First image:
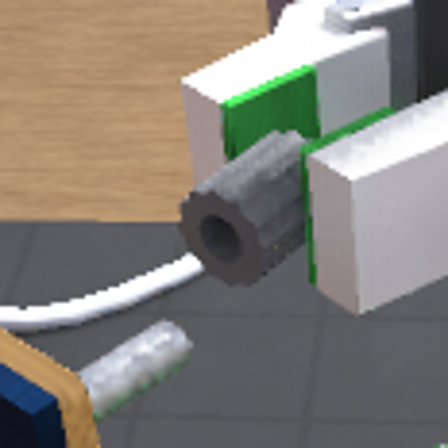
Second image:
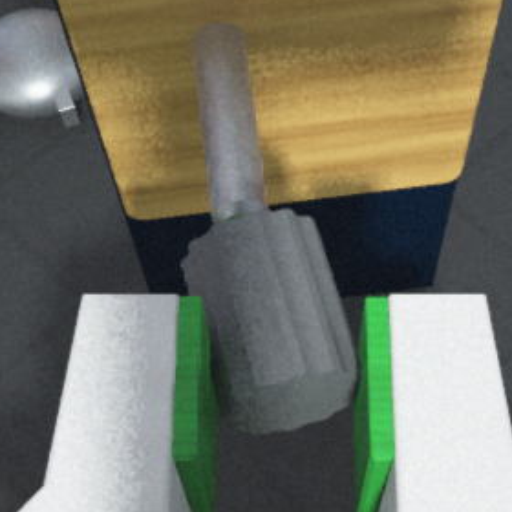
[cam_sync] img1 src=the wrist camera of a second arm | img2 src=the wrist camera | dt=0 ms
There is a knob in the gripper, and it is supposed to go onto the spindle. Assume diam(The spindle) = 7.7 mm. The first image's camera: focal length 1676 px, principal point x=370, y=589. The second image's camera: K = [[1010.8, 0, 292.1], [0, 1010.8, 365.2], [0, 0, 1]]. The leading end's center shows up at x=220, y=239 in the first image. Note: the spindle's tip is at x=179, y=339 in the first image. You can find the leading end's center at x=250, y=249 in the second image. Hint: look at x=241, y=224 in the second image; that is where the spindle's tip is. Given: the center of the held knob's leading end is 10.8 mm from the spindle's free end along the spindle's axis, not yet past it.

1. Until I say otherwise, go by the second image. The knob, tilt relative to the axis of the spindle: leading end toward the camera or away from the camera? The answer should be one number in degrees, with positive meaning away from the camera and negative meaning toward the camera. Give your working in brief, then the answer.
Leading end at x=250, y=249
20 mm back along its center line: x=295, y=403
If it were straight, that would be at x=271, y=407
The difference has a component of 0.6 px away from the camera
At about 3.26 px/mm, that's 0.6 / 3.26 = 0.2 mm
Its back end leans asin(0.2 / 20) = 1° that way, so its leading end points toward the camera
So: -1

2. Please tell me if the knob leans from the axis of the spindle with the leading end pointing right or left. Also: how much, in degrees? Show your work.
Leading end at x=250, y=249
20 mm back along its center line: x=295, y=403
If it were straight, that would be at x=271, y=407
The difference has a component of 24.7 px right
At about 9.14 px/mm, that's 24.7 / 9.14 = 2.7 mm
Its back end leans asin(2.7 / 20) = 8° that way, so its leading end points left
So: 8° left

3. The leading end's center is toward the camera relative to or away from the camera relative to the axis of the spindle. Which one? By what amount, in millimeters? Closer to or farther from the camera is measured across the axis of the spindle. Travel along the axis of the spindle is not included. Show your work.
The second image: leading end at x=250, y=249, spindle at x=241, y=224
The first image: leading end at x=220, y=239, spindle at x=179, y=339
Let g be the gap along the axis, d the offset away from the second image's camera, and s the offset to the right in the second image
s ≈ 0.7 mm
In the second image it looks 3.0 mm out along the axis: 0.85 g + 0.52 d = 3.0
In the first image it looks 13.3 mm out along the axis: 0.86 g - 0.35 d - 0.36 s = 13.3
Solving: g = 10.9 mm, d = -12.0 mm
So: 12.0 mm toward

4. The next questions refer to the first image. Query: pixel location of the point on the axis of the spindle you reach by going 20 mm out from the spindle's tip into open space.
x=272, y=279

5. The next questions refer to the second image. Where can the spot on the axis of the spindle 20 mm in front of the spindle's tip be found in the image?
x=259, y=361

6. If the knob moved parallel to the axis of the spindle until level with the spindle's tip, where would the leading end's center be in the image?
x=240, y=172

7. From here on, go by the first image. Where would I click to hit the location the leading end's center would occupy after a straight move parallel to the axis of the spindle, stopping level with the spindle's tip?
x=167, y=271
